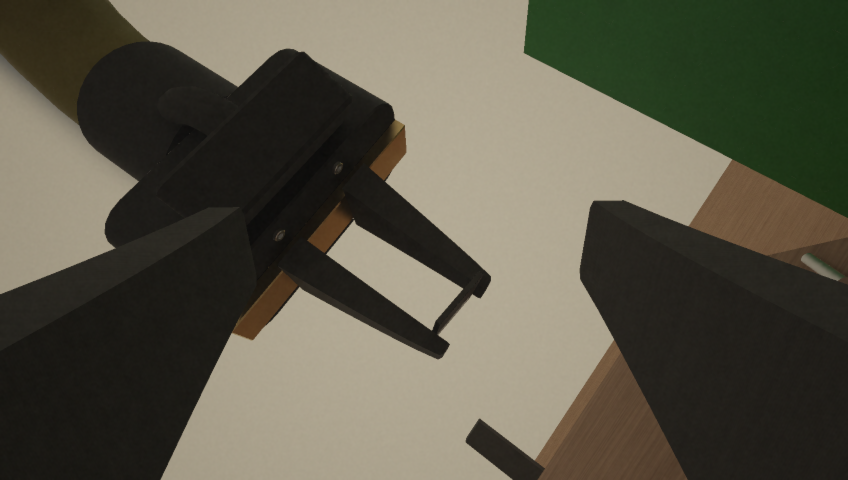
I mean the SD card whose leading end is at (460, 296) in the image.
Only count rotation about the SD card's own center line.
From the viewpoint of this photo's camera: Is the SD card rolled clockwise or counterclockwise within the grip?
clockwise

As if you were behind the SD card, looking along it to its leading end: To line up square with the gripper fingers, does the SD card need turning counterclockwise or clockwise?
clockwise

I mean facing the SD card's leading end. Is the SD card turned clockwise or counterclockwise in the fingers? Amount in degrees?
clockwise, 6°

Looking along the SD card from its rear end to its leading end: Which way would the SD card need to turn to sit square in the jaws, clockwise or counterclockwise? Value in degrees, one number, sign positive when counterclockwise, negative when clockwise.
-6
